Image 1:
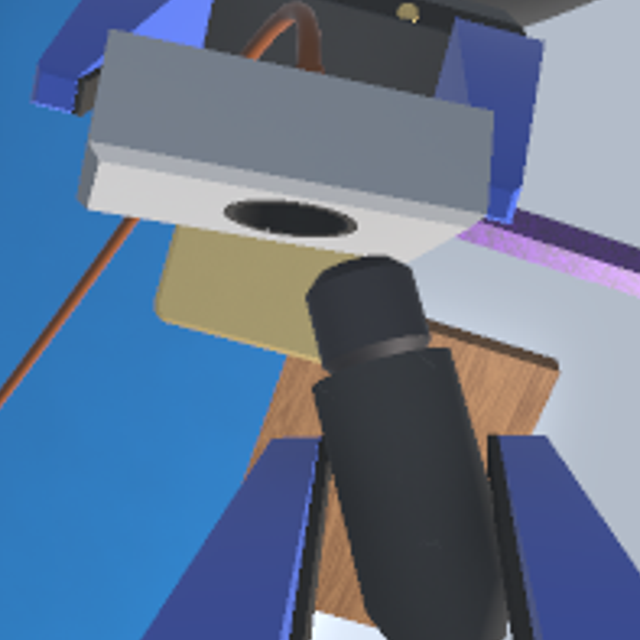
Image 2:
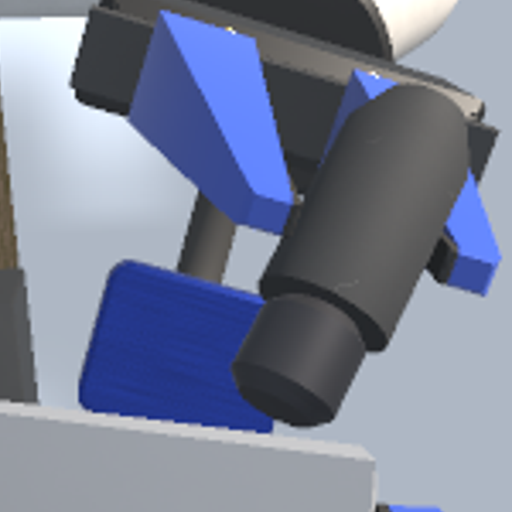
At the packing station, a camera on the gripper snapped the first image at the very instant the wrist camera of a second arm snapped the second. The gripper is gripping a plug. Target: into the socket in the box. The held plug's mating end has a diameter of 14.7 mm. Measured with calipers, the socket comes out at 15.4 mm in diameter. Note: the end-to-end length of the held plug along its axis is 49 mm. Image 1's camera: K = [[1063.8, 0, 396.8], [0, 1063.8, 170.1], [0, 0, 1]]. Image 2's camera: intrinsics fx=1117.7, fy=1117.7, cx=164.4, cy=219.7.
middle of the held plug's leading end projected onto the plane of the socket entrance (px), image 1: x=358, y=230
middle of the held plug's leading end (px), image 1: x=354, y=268
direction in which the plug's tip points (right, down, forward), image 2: [-0.47, 0.81, -0.35]
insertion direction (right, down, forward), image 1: [0.09, -0.95, 0.31]
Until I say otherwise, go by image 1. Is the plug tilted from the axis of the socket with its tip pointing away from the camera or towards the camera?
away
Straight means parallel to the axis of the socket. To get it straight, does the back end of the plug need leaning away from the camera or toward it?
Away from the camera
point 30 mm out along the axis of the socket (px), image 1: x=261, y=451
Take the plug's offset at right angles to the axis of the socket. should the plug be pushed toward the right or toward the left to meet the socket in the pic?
toward the left
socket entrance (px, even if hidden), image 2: x=195, y=439
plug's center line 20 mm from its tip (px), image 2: x=340, y=277
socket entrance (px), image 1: x=290, y=219
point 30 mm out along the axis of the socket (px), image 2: x=226, y=217
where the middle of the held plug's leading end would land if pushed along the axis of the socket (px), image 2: x=269, y=449
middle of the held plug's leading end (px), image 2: x=274, y=407
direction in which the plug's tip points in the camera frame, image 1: [-0.26, -0.91, 0.33]
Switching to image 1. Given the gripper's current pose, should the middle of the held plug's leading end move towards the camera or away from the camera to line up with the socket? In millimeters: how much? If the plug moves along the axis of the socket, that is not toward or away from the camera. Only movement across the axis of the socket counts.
2 mm towards
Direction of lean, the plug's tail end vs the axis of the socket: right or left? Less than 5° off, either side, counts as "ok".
right
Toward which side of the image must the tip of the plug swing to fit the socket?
Right
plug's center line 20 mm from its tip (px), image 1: x=393, y=415
